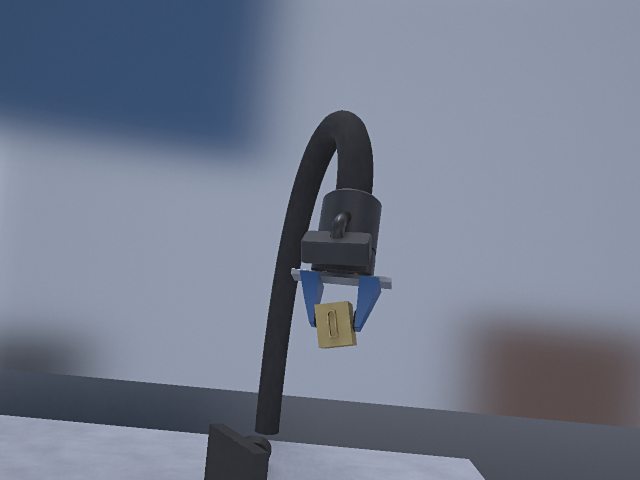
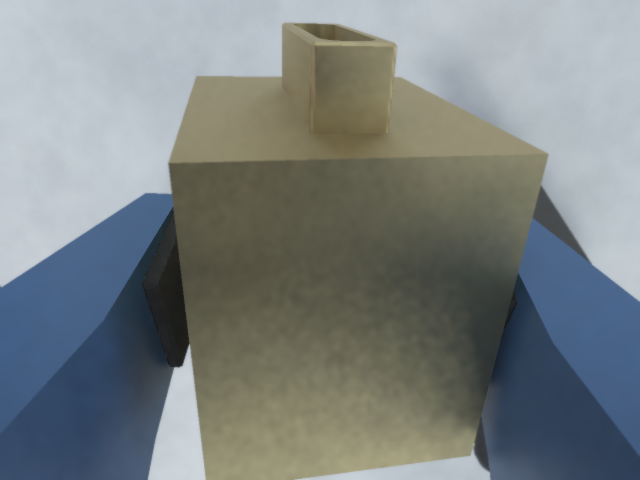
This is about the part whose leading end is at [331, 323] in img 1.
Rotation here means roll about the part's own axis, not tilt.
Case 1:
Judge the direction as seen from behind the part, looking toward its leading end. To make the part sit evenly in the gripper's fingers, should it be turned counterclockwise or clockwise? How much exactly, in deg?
12° counterclockwise
